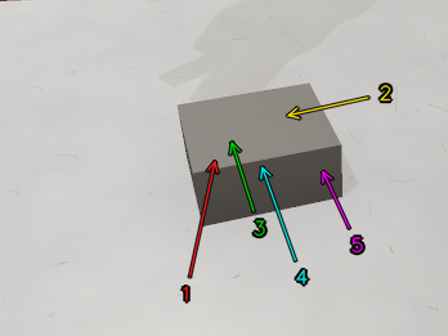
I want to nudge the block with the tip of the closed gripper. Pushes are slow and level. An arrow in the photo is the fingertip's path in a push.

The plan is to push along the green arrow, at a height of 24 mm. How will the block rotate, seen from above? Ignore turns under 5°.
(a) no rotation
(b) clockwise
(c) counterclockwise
b
